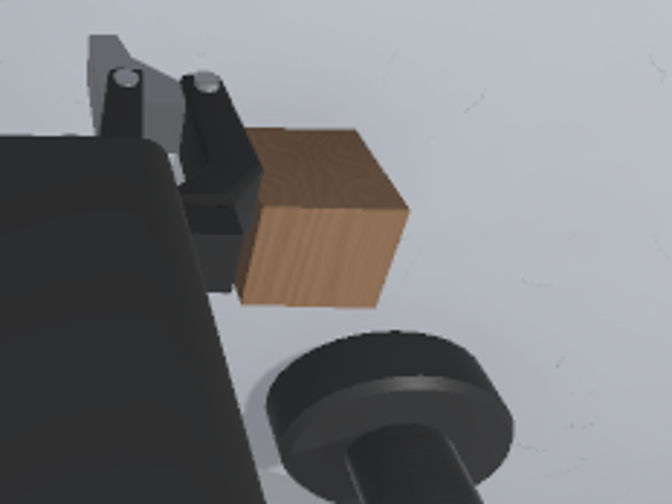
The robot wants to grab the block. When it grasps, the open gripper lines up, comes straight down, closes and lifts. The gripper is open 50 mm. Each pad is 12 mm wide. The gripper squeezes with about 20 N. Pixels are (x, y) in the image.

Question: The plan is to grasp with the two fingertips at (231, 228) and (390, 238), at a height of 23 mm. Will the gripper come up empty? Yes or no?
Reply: No
